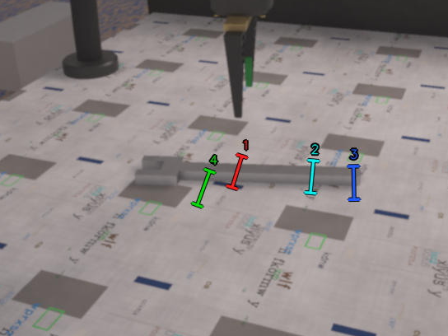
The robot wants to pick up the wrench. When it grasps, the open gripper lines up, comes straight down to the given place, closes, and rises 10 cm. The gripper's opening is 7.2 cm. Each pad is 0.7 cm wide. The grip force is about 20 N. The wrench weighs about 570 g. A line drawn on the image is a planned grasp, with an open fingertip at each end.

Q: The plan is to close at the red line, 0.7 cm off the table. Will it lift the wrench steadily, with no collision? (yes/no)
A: yes
